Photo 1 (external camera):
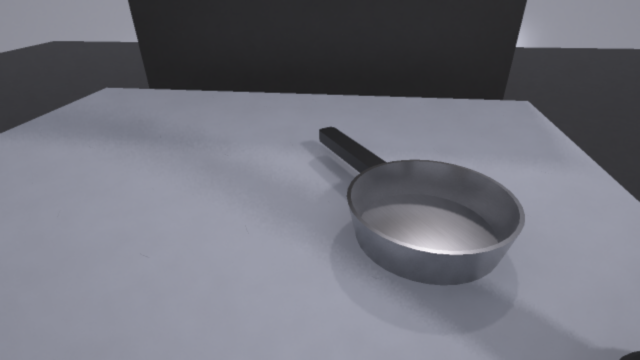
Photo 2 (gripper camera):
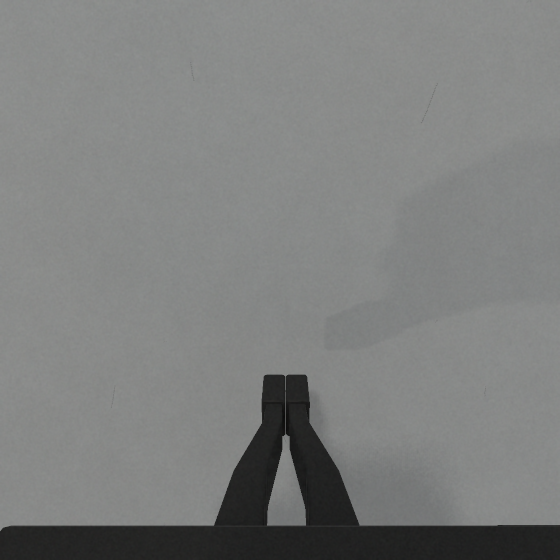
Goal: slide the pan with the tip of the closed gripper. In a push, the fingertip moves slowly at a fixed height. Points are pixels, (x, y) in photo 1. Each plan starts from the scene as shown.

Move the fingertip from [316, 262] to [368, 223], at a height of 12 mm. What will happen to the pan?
It slides, and turns clockwise by about 10° (seen from above).

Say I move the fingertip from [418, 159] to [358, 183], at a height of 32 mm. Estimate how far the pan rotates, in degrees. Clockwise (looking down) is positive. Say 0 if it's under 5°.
-30

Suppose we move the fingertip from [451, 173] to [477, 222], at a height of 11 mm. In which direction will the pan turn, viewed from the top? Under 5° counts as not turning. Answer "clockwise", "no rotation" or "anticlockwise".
clockwise

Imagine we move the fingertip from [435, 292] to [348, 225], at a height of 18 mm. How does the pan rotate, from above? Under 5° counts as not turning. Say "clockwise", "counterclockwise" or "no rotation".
clockwise

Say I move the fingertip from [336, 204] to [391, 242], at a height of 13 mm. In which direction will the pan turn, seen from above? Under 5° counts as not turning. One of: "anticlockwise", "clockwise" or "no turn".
anticlockwise
